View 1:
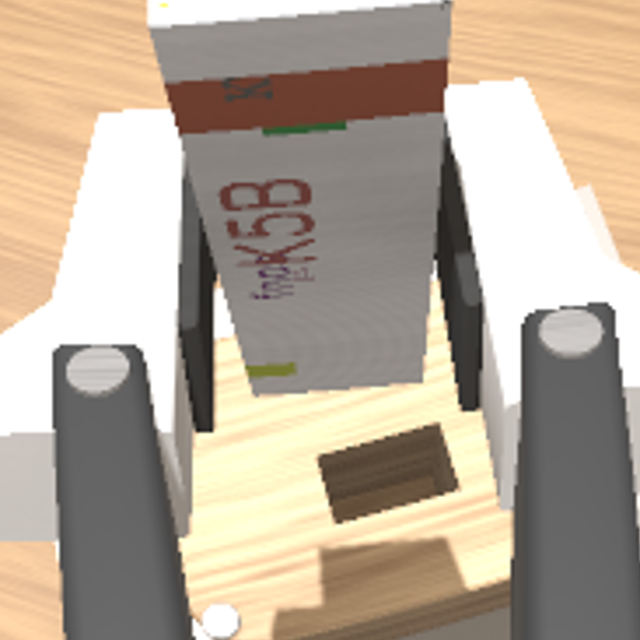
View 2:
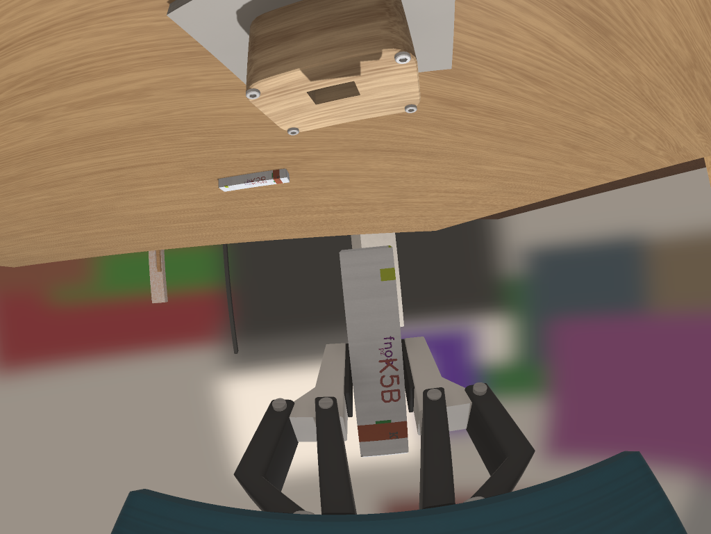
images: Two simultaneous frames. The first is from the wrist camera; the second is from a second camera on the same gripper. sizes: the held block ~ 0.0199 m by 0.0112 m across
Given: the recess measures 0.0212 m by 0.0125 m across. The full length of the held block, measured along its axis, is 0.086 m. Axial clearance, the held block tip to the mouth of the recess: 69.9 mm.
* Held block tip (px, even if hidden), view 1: (335, 348)
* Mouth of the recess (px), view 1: (387, 473)
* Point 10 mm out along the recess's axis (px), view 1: (388, 459)
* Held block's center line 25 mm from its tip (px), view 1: (327, 273)
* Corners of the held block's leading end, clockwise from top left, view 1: (257, 318), (407, 305), (414, 378), (261, 391)
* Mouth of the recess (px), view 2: (333, 93)
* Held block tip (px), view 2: (365, 248)
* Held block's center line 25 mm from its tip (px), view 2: (372, 312)
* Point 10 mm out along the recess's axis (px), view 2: (335, 112)
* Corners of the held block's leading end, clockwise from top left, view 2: (341, 250), (389, 245), (388, 247), (343, 251)
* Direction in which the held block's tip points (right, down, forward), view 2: [-0.10, -0.99, 0.02]
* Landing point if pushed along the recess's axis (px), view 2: (348, 91)
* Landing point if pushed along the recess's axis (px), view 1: (347, 478)
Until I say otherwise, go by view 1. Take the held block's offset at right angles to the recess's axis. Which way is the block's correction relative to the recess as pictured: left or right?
Right
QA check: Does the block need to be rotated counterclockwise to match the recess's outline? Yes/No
Yes
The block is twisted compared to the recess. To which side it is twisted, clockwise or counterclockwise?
Clockwise
